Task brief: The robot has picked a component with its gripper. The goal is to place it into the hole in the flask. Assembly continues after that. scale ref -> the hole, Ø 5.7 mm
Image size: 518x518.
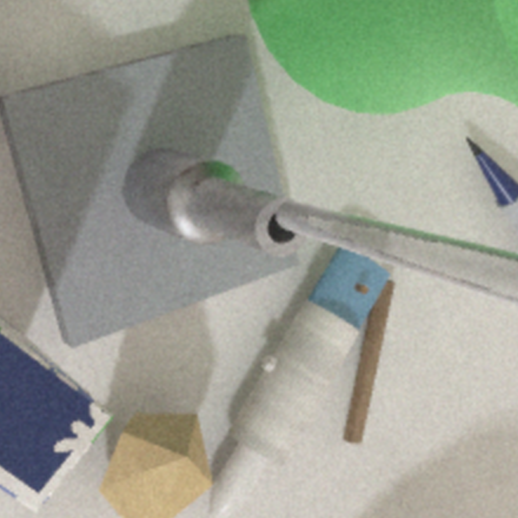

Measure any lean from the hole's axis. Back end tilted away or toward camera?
toward
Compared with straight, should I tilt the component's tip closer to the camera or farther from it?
Closer to the camera.
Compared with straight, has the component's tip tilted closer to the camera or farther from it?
Farther from the camera.
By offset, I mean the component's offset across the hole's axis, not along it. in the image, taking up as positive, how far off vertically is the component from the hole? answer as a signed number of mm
+2 mm
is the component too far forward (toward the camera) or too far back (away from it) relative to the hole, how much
too far forward, 2 mm
